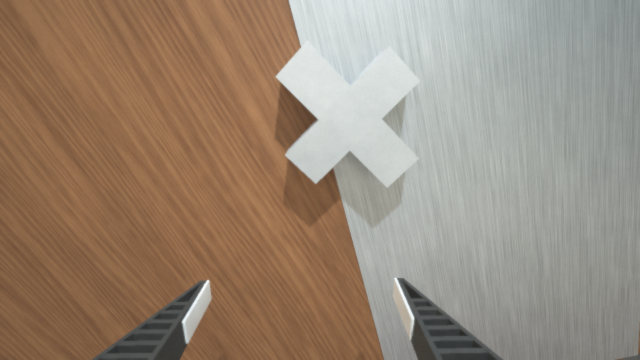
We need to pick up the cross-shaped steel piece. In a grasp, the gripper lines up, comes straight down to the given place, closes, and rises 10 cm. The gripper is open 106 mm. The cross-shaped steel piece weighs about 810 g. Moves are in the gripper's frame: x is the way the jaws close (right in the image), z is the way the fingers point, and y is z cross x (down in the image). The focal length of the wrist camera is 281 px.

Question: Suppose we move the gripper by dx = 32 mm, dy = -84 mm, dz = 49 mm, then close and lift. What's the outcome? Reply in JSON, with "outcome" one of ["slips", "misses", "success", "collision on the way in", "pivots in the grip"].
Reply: {"outcome": "success"}
